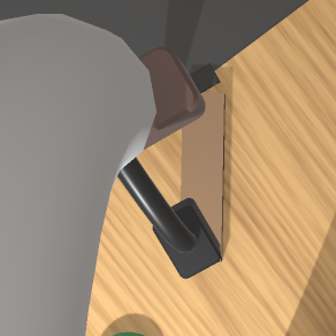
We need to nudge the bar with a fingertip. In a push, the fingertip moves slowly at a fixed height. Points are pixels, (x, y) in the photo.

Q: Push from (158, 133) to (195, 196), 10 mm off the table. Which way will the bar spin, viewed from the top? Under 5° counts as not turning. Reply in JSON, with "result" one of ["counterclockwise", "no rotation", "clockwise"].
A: {"result": "counterclockwise"}
